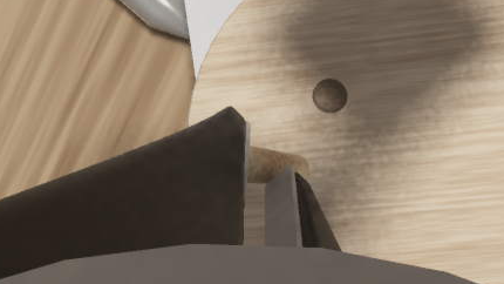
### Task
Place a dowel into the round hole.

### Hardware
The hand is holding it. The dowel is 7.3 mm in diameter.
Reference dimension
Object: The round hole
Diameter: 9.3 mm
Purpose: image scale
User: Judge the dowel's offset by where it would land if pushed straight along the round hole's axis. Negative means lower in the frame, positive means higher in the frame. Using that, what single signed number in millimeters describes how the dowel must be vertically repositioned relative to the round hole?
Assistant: +15.8 mm
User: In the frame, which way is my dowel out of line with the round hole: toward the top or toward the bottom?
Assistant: bottom
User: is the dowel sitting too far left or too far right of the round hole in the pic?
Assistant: too far left
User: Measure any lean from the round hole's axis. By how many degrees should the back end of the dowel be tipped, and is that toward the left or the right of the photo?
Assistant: 13°, toward the right.
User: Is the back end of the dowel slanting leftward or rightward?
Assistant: It slants leftward.
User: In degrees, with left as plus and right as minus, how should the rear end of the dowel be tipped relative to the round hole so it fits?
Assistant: -13°
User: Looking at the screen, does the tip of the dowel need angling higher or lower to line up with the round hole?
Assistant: Higher
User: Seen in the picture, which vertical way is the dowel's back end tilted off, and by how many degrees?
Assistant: Up, 16°
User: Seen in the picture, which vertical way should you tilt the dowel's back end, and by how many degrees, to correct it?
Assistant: Down, 16°
